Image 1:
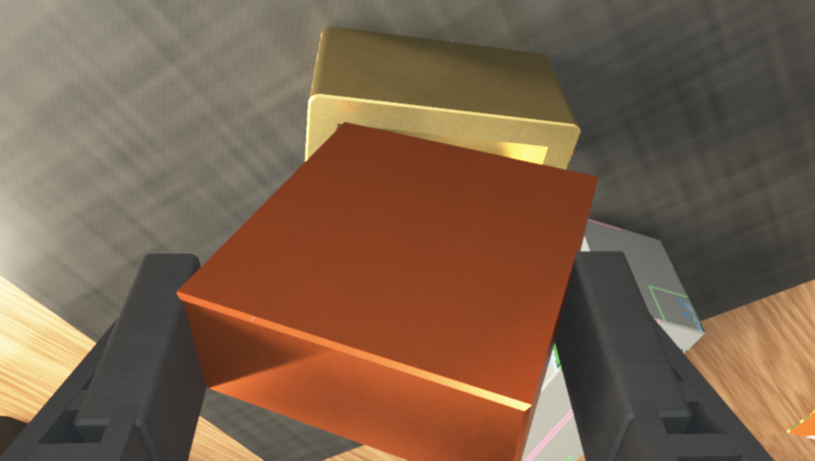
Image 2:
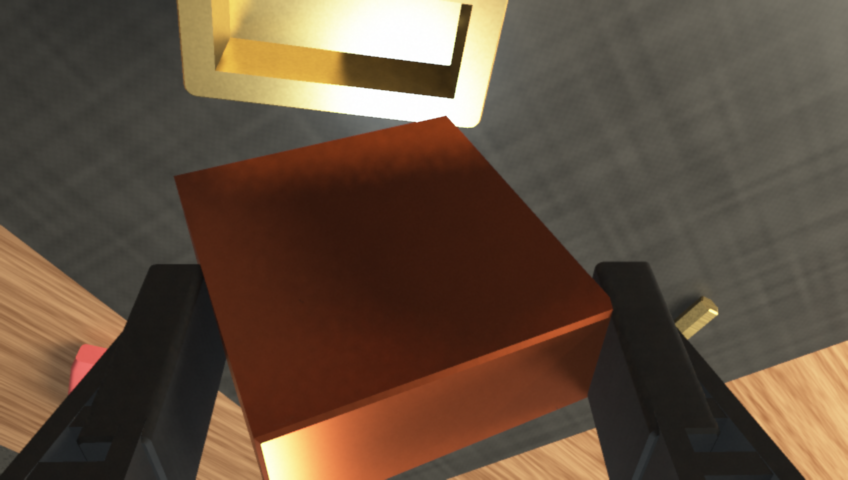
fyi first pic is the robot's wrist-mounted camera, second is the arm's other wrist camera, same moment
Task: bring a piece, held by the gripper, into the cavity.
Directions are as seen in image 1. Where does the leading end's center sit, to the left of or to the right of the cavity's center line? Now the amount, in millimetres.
5.0 mm right
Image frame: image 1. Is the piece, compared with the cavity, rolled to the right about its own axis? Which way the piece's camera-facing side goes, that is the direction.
No
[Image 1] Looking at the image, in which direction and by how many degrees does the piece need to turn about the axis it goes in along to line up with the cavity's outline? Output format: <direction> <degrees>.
clockwise 7
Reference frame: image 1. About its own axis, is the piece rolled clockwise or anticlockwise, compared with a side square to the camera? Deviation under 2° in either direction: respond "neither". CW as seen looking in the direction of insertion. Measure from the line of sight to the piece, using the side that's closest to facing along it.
Anticlockwise
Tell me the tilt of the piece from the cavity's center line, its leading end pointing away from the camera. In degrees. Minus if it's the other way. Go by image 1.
6
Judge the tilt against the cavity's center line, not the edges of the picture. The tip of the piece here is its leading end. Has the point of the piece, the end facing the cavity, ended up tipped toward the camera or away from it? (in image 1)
Away from it
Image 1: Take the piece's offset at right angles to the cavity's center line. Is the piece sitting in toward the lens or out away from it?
in
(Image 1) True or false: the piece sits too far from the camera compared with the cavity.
False
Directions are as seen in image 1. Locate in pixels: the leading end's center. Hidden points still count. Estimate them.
[461, 189]
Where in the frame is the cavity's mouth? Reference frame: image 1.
[436, 171]
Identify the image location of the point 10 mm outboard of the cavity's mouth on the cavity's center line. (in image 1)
[439, 195]
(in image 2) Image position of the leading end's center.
[322, 186]
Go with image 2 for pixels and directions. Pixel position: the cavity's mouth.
[340, 38]
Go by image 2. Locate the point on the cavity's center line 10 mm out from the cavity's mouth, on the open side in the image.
[337, 59]
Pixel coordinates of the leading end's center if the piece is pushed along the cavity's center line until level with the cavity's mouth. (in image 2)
[334, 108]
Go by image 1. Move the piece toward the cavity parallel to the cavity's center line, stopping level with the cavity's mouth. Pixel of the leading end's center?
[450, 114]
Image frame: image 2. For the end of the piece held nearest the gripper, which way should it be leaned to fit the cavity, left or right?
left
